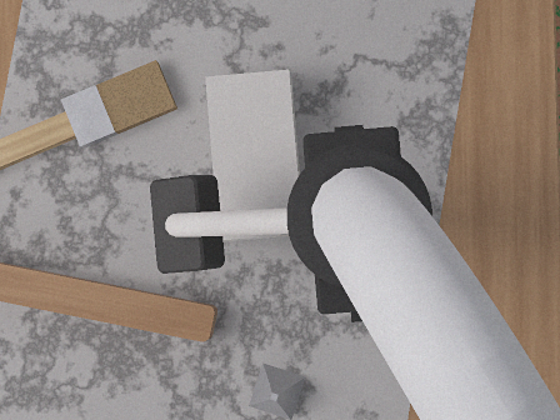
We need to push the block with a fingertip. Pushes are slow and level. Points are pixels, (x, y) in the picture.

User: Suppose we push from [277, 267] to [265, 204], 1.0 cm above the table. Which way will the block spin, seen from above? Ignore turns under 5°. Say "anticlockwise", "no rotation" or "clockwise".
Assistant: no rotation
